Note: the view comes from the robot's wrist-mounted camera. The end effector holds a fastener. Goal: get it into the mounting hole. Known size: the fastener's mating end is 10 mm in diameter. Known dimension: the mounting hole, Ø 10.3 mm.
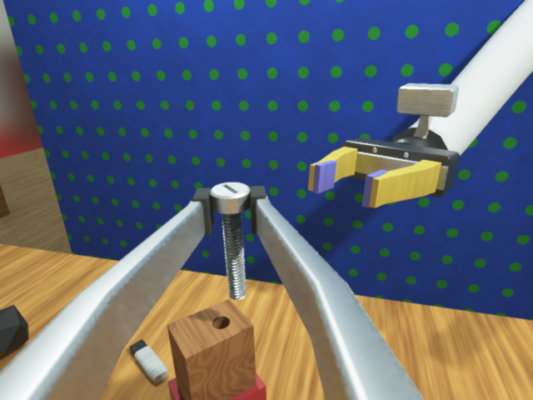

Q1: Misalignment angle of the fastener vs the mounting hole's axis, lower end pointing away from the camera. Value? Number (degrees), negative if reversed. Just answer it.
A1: +2
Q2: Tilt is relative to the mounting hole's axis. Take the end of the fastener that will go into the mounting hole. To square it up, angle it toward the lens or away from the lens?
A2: Toward the lens
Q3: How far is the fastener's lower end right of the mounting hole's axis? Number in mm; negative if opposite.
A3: +10.2
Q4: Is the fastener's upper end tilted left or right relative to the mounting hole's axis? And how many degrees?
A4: 0°
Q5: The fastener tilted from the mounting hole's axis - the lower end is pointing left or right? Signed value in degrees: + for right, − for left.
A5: 0
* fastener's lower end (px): [237, 294]
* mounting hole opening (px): [221, 322]
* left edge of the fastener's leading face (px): [228, 295]
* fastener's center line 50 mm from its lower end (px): [231, 213]
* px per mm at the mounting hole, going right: 1.8
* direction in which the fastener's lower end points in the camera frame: [0.02, 0.91, 0.41]
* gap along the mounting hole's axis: 18.7 mm
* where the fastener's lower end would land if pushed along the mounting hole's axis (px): [239, 321]
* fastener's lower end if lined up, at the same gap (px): [218, 295]
